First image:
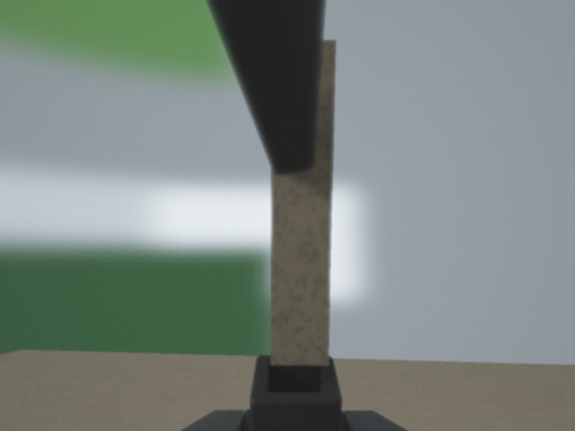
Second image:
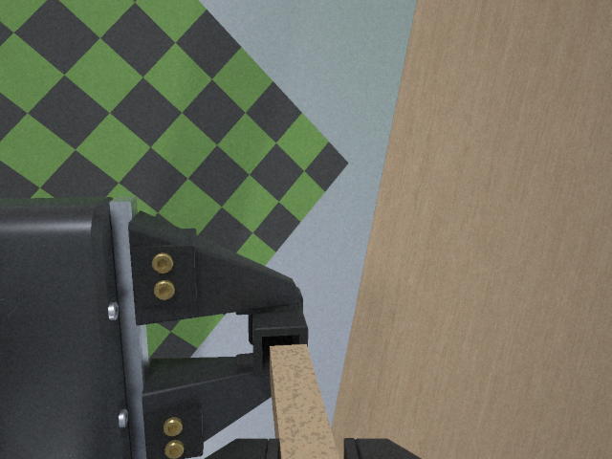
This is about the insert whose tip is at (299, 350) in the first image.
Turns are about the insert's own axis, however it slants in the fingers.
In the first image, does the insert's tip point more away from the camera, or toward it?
away
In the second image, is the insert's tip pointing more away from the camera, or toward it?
away
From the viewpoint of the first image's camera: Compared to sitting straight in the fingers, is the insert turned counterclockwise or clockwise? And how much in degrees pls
clockwise, 1°
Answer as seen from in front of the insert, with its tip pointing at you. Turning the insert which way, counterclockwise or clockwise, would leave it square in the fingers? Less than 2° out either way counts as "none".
none
